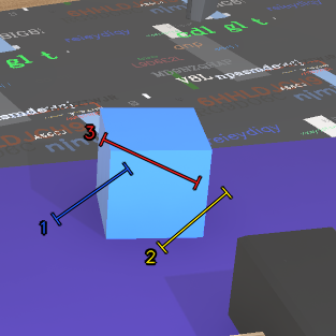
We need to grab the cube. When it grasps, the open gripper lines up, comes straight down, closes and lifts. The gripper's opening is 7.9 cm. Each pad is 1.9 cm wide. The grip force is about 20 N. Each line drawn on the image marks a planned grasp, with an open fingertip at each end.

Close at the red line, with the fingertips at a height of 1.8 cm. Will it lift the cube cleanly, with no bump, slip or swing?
No
